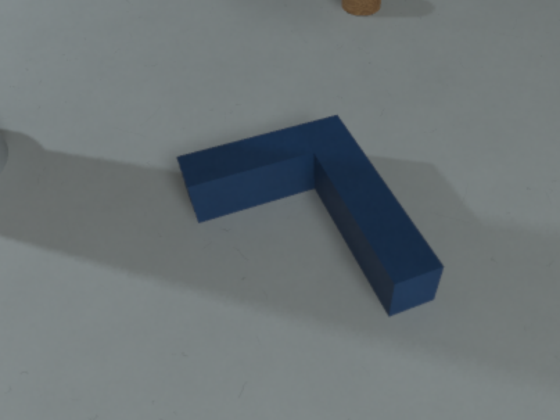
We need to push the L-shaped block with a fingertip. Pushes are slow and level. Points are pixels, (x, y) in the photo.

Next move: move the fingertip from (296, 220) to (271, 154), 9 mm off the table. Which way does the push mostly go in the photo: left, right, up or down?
up

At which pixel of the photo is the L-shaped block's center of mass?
(318, 193)

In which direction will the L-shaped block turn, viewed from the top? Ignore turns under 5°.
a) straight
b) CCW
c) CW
c
